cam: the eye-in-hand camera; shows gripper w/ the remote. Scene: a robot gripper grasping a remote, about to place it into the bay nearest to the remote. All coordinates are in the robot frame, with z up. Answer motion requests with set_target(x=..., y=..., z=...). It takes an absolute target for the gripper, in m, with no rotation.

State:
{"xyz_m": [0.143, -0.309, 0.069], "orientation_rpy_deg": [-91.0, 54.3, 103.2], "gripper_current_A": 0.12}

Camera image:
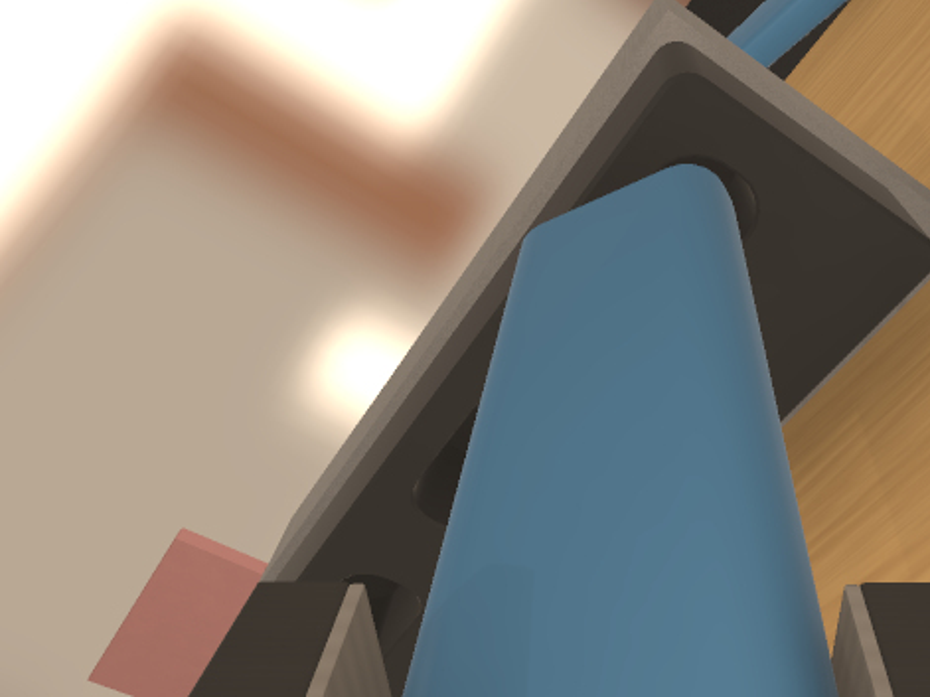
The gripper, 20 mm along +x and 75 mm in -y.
set_target(x=0.163, y=-0.384, z=0.069)
